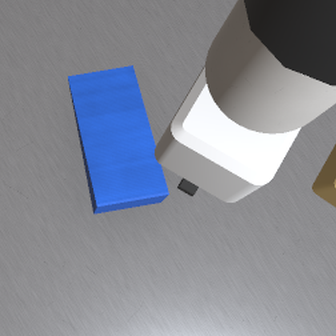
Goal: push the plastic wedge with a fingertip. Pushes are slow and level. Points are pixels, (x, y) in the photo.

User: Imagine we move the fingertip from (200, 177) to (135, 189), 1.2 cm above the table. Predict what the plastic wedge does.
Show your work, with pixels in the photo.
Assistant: In the photo, it goes mostly left.
The center of mass is at (118, 154).
The push's line passes below the center of mass.
Pushing left, below the center of mass, turns it clockwise.
Answer: It slides, and turns clockwise by about 25° (seen from above).
